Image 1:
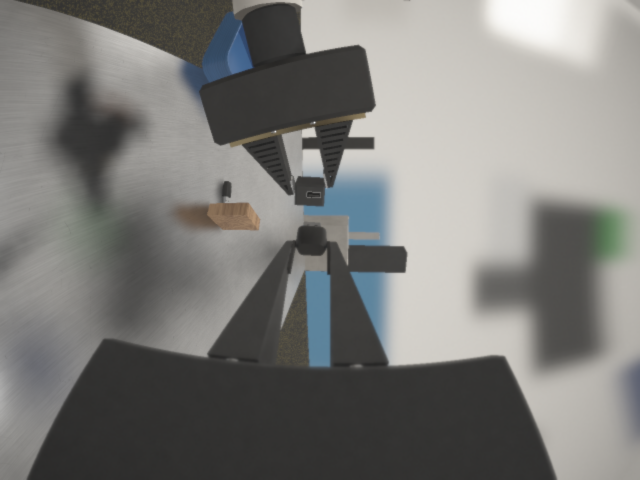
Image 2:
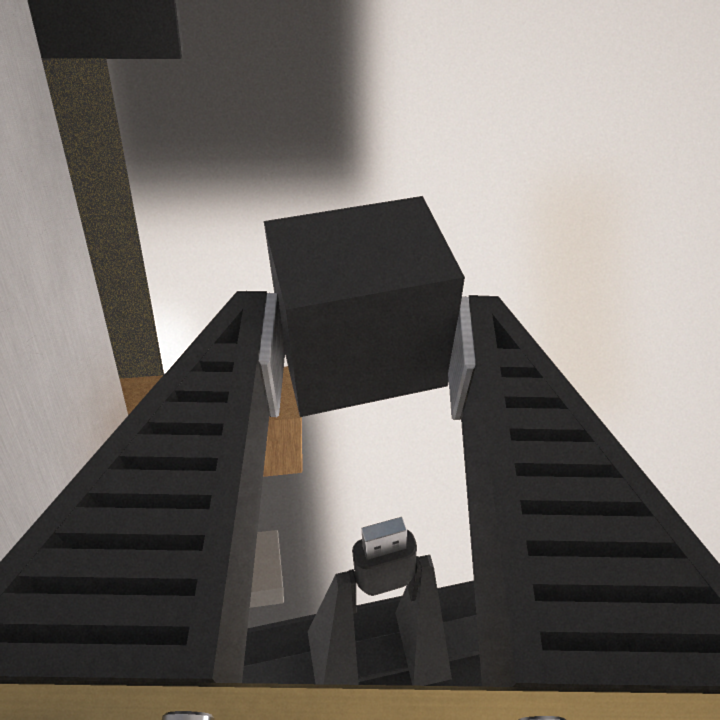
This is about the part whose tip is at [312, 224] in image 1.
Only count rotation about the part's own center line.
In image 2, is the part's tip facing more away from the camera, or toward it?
toward
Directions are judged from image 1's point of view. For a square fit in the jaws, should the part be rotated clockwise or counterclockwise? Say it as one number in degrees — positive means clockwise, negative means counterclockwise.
-3.8
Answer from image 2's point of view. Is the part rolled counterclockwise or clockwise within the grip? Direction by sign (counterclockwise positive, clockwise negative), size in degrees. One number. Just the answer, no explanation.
3.8
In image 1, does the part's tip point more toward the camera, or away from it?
away
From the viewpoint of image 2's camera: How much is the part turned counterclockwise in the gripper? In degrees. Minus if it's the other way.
3.8
